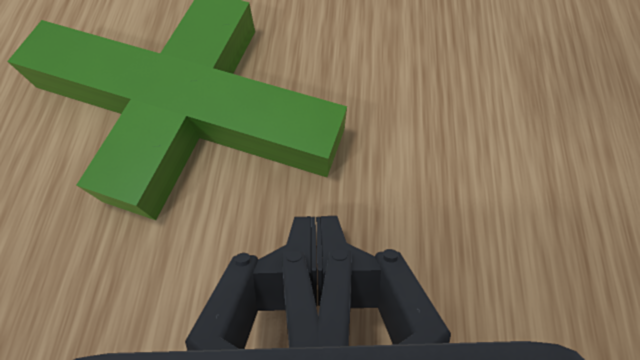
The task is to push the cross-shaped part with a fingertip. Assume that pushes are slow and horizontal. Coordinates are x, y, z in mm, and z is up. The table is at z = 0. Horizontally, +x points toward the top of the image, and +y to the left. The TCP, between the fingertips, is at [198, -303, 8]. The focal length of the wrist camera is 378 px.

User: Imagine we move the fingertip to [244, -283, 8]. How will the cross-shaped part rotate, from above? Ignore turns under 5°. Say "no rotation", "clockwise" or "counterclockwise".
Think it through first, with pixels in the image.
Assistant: The push goes from [316, 233] to [269, 126].
In the image, it goes mostly up.
The center of mass is at [180, 96].
The push's line passes right of the center of mass.
Pushing up, right of the center of mass, turns it counterclockwise.
Answer: counterclockwise

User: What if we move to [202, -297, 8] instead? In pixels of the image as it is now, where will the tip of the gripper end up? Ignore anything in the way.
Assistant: [298, 223]

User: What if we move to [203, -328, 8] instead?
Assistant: [383, 218]
